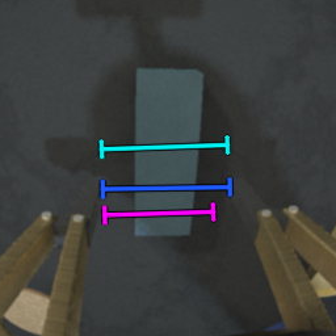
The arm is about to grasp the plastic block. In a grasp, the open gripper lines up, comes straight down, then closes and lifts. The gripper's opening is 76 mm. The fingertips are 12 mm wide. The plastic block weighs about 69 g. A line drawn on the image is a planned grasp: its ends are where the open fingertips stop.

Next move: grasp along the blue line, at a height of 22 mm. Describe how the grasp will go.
The fingers miss it, and close on air.
